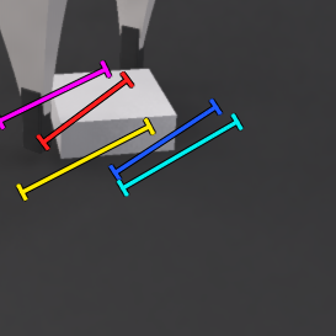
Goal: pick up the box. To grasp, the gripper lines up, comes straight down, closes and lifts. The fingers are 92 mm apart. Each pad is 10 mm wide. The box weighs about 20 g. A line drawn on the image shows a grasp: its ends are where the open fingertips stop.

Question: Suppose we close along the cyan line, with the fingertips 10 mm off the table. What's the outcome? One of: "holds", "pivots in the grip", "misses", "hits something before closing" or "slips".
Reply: misses
